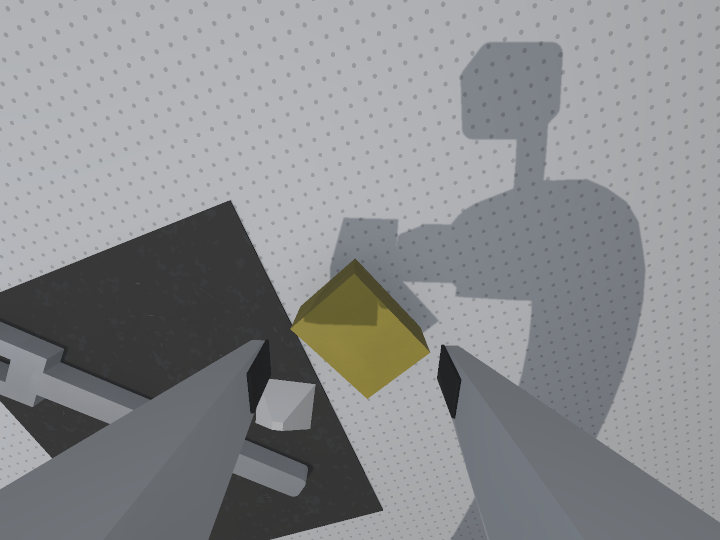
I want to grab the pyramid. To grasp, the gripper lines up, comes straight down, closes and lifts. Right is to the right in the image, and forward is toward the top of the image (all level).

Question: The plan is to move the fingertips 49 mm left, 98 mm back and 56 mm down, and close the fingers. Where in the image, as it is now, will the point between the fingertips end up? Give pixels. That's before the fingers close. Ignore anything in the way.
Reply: (288, 431)

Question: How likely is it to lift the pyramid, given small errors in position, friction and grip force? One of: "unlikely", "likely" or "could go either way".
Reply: unlikely

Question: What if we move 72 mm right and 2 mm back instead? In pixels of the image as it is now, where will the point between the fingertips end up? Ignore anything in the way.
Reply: (522, 364)

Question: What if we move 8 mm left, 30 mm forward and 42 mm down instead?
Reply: (341, 264)
